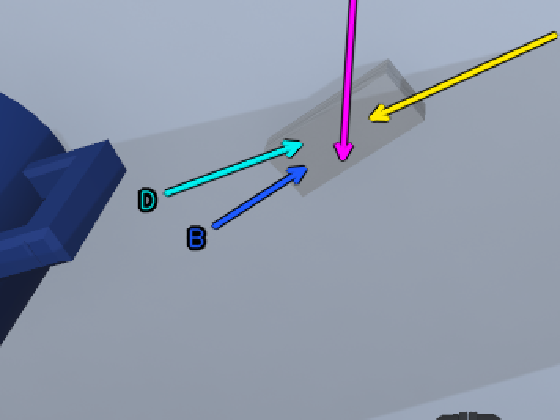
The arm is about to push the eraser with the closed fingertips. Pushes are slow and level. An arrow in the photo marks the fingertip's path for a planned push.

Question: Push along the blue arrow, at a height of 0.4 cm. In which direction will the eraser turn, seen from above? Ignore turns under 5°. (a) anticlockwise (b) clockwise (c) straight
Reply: c
